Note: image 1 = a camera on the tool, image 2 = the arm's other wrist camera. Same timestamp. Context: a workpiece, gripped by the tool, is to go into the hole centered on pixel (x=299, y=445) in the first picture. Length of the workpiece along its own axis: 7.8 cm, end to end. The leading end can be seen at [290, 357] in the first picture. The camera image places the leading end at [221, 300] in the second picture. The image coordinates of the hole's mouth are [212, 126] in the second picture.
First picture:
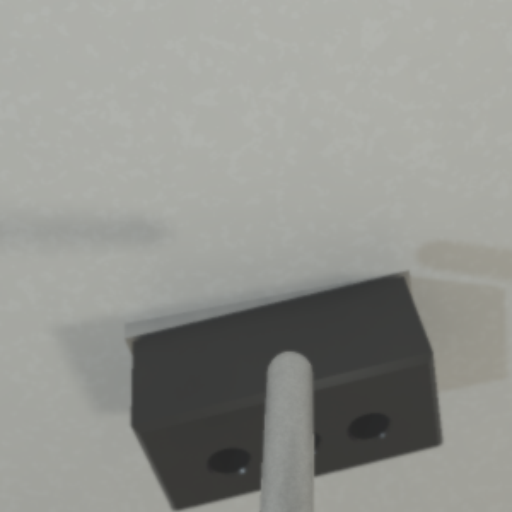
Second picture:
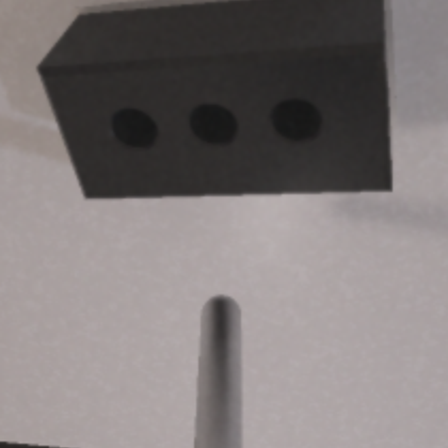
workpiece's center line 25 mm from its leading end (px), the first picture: [287, 485]
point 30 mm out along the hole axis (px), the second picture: [173, 241]
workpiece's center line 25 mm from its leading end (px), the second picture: [219, 413]
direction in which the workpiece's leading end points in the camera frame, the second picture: [0.00, -0.57, 0.82]
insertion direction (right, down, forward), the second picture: [0.16, -0.57, 0.81]
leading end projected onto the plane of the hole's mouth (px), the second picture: [228, 270]
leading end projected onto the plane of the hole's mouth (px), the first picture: [284, 324]
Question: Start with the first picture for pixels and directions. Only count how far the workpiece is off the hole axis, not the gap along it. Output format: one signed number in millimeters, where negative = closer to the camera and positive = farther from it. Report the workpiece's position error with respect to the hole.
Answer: -36.5
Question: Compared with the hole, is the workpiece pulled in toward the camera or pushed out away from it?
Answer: Pulled in
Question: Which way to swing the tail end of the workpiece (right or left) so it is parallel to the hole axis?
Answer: right
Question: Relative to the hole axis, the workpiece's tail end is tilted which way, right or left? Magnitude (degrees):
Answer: left, 9°
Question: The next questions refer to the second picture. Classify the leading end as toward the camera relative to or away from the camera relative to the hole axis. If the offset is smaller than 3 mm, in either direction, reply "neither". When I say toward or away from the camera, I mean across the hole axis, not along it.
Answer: away
